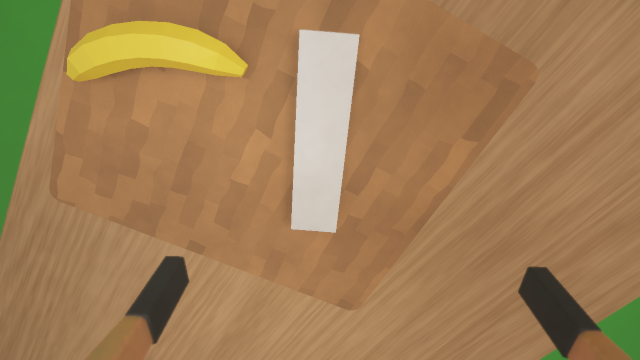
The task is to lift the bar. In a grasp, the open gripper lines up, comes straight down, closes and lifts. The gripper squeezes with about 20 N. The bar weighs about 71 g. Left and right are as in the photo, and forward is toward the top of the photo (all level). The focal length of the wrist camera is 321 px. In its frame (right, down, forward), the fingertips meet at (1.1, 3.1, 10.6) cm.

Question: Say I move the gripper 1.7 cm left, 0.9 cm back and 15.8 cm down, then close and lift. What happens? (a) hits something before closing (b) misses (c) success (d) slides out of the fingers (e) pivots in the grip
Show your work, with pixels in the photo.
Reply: Open fingertips: (247, 137) and (387, 140)
Their height above the table: 0.5 cm
Way in: clear.
The fingers overlap it by 0.8 cm from their tips.
Width at the pads: 3.9 cm
Once gripped, the pads press on it head-on.
Weight: about 71 g
Center of mass: (320, 143), 0.3 cm horizontally from the middle of where it's gripped
The pads can hold that.
Answer: c

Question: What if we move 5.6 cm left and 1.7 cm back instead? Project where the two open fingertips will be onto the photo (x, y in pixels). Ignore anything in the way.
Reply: (42, 301) and (348, 311)
